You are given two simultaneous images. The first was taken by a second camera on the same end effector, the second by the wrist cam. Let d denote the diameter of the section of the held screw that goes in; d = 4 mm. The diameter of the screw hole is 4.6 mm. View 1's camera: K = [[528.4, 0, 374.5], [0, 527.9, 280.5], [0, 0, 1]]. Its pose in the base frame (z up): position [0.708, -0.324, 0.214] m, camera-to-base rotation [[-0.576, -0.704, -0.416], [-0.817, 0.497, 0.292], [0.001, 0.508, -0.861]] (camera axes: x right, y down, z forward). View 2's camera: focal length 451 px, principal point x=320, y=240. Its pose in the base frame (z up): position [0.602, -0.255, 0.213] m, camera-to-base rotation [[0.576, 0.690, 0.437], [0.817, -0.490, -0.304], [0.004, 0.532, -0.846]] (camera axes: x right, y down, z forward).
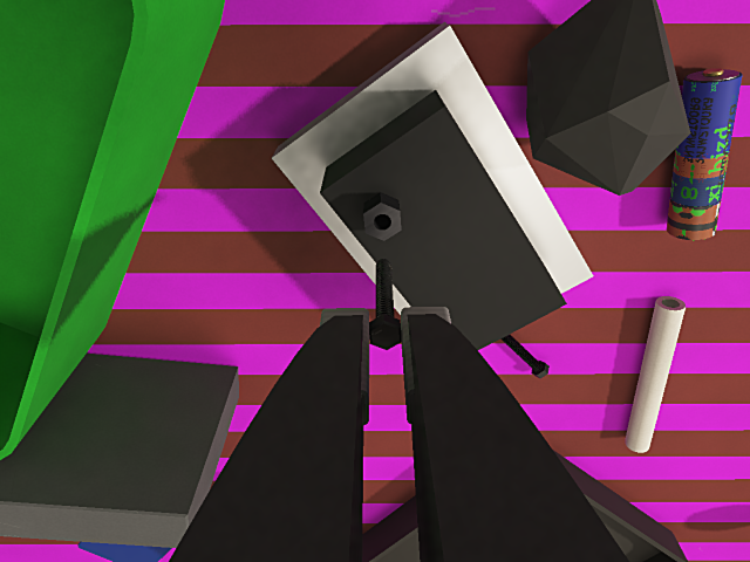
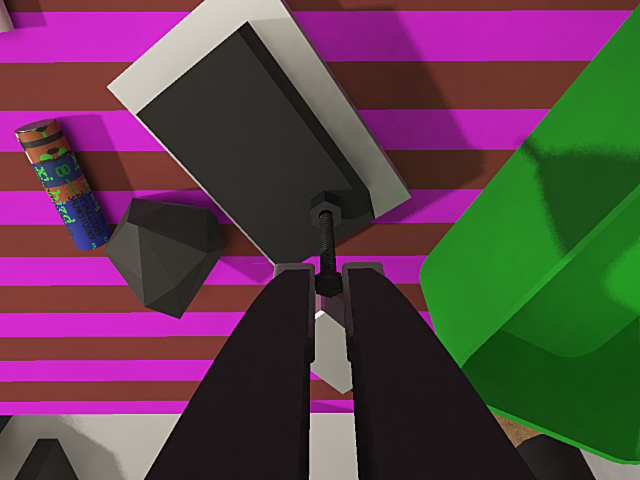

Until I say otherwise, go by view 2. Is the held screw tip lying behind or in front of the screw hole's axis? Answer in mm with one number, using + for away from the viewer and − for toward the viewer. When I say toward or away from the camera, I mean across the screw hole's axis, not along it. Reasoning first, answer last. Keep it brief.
View 2: tip at x=326, y=218, screw hole at x=326, y=216
View 1: tip at x=383, y=265, screw hole at x=382, y=222
Let g be the gap along the axis, d the offset away from view 2's camera, and s the offset to the right in view 2
s ≈ 0.1 mm
In view 2 it looks 0.7 mm out along the axis: 0.49 g + 0.87 d = 0.7
In view 1 it looks 10.6 mm out along the axis: 0.41 g - 0.91 d = 10.6
Solving: g = 12.3 mm, d = -6.1 mm
So: -6.1
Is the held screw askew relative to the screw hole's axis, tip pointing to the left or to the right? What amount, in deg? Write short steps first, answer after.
Tip at x=326, y=218
30 mm back along its center line: x=328, y=286
If it were straight, that would be at x=328, y=283
The difference has a component of 0.3 px to the right
At about 4.35 px/mm, that's 0.3 / 4.35 = 0.1 mm
Its tail end leans asin(0.1 / 30) = 0° that way
So: 0°
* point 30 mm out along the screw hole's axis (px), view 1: x=384, y=280
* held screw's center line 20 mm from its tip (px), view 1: x=384, y=308
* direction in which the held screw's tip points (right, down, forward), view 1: [0.00, -0.48, 0.88]
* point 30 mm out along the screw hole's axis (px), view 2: x=327, y=272
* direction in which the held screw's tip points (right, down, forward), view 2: [-0.01, -0.56, 0.83]
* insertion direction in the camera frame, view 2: [0.00, -0.53, 0.85]
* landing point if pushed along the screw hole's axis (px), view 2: x=325, y=199
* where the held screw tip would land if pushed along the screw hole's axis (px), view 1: x=382, y=243
